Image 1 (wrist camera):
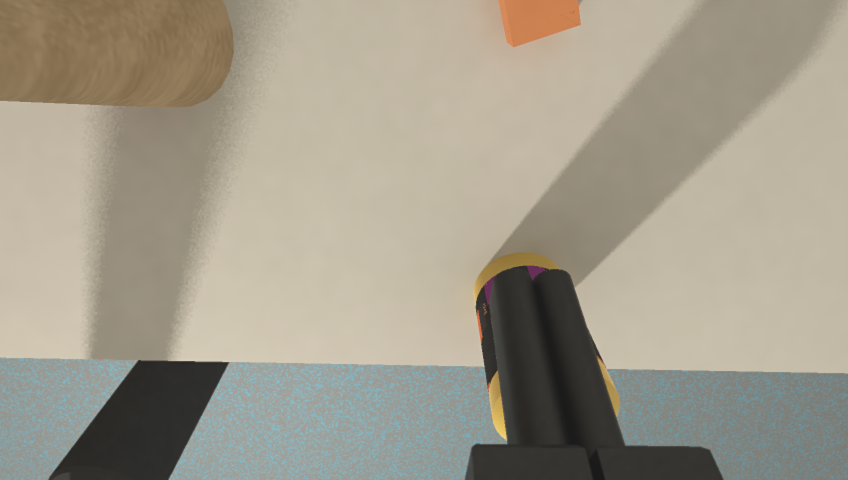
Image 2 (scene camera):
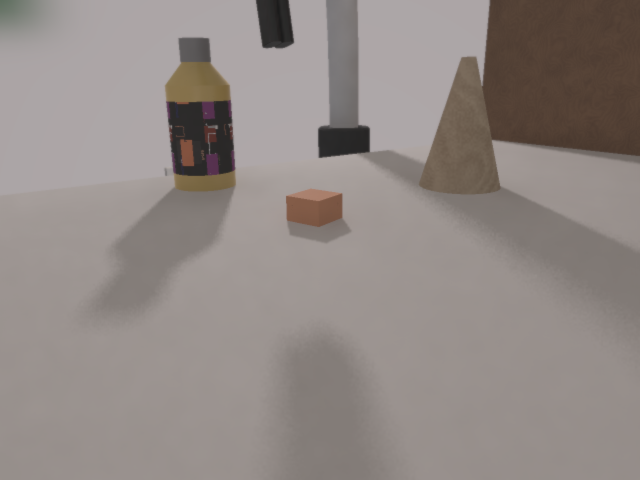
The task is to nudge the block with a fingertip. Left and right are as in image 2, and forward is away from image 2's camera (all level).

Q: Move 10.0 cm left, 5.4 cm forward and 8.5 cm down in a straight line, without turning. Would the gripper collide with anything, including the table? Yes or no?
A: Yes
